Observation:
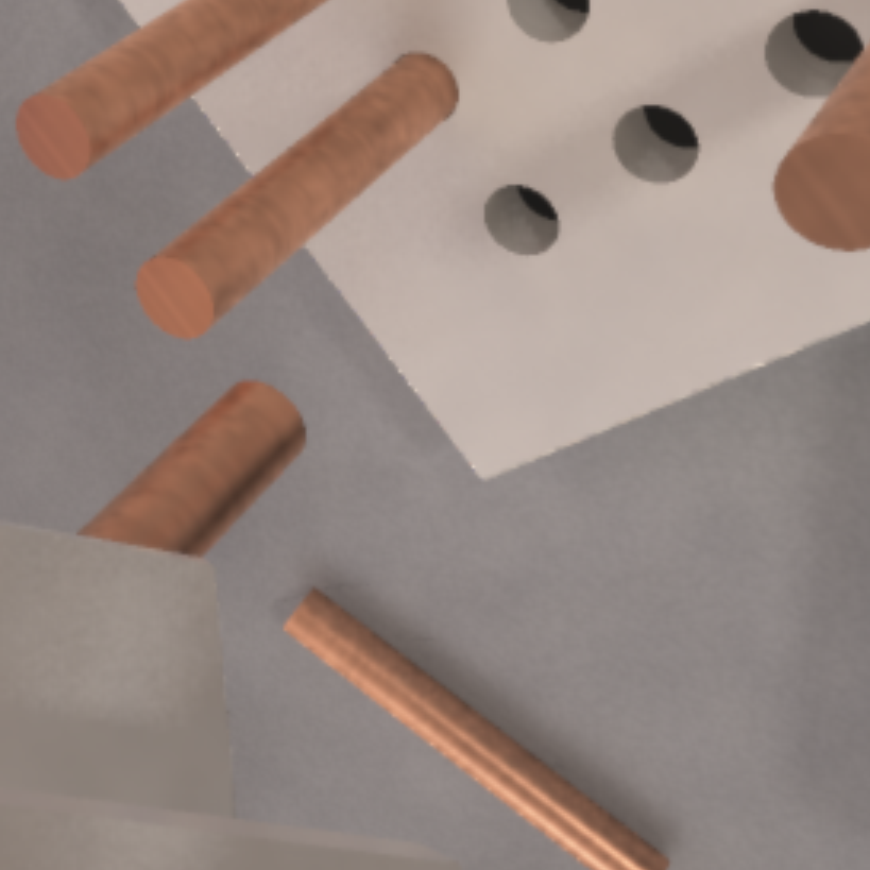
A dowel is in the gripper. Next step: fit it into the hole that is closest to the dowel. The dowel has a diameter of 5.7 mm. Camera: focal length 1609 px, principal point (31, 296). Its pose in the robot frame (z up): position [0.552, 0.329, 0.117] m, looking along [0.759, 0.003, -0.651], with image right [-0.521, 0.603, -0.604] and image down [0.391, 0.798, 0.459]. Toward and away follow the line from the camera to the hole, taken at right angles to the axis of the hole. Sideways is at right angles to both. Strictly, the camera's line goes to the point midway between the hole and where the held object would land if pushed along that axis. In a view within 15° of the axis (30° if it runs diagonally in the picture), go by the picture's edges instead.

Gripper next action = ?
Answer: Shift the dowel 2.9 mm to the right and 3.1 mm away from the viewer. Then push it straight in.
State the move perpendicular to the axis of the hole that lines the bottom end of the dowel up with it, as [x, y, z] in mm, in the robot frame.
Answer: [2.3, 3.5, 0.0]
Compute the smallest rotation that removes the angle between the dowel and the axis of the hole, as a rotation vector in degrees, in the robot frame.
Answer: [0, 0, 0]
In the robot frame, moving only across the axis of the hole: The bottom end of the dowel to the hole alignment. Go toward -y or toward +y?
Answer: +y
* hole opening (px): (521, 220)
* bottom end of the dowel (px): (263, 421)
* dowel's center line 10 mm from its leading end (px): (171, 514)
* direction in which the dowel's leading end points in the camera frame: [0.60, -0.46, 0.65]
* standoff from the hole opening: 36.8 mm
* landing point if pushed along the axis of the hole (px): (516, 169)
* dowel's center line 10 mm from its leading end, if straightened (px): (171, 514)
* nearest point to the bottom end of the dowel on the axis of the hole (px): (274, 481)
